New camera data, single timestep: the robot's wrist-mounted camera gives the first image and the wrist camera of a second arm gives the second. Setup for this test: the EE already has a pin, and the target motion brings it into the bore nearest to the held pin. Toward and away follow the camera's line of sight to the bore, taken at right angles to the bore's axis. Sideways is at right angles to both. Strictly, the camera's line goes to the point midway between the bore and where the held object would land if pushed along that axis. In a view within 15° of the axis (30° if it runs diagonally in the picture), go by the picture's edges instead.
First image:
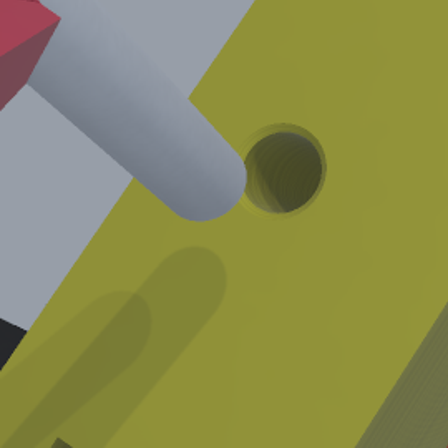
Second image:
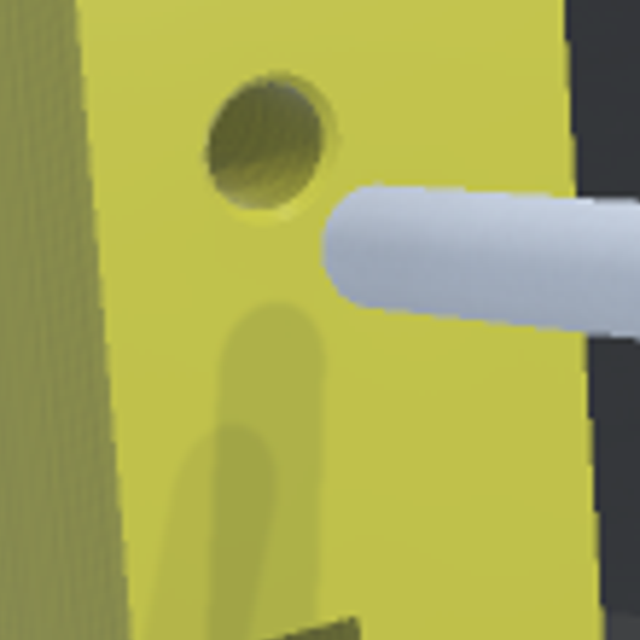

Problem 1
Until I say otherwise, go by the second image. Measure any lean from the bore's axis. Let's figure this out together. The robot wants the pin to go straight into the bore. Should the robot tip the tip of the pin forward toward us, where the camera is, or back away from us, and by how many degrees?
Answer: Forward toward us, 6 degrees.
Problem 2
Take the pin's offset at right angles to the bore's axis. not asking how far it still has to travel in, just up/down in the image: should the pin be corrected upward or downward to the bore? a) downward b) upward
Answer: b
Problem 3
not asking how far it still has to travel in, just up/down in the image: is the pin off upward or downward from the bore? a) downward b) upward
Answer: a
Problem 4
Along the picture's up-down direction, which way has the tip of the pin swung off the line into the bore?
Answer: Downward
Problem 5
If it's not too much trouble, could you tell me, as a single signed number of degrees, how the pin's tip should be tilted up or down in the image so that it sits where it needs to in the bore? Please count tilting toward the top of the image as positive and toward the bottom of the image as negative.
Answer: +9°
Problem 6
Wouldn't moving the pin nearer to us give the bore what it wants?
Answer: Yes
